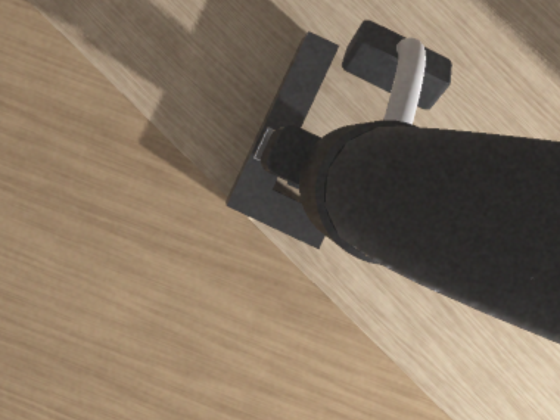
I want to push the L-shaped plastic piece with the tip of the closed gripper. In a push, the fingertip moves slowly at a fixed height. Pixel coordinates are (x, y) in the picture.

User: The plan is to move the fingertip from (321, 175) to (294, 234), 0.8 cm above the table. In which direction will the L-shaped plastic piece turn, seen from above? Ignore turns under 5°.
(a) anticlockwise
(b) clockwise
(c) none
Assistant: b
